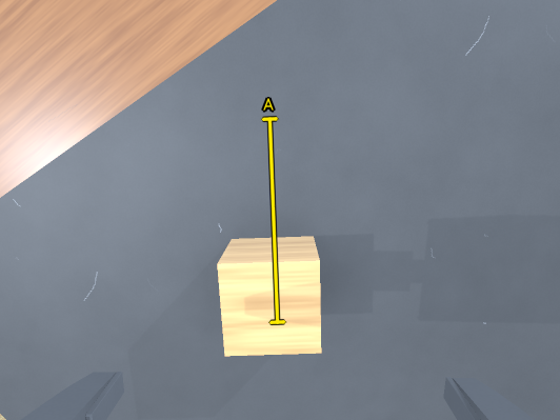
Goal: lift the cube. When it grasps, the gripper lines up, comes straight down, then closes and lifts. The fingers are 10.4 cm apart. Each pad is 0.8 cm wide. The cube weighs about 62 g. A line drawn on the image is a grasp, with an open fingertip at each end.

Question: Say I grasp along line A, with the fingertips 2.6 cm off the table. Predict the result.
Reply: A finger hits the cube on the way in.
